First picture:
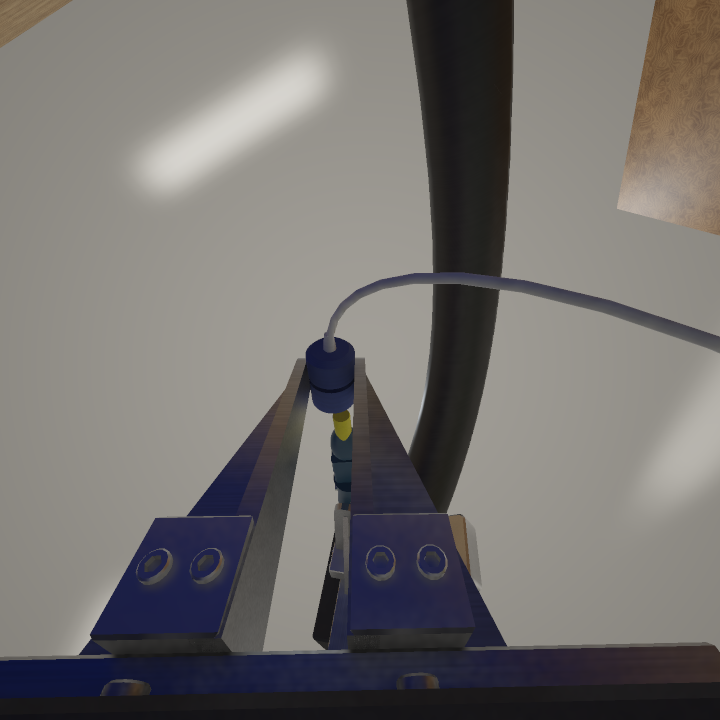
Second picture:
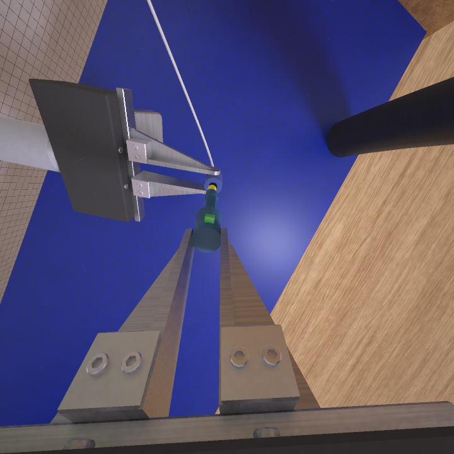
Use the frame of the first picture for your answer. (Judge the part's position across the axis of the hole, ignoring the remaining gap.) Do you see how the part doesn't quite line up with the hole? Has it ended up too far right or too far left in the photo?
It's ended up too far right.
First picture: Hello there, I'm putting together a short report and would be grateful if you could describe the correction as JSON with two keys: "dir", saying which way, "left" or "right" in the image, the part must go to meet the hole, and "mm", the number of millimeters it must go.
{"dir": "left", "mm": 2.3}
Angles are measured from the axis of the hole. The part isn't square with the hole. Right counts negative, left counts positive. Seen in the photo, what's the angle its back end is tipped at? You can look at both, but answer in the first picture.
-2°
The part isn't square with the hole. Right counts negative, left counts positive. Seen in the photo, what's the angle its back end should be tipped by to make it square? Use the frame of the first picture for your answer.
2°
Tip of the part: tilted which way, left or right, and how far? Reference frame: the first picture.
2° to the left
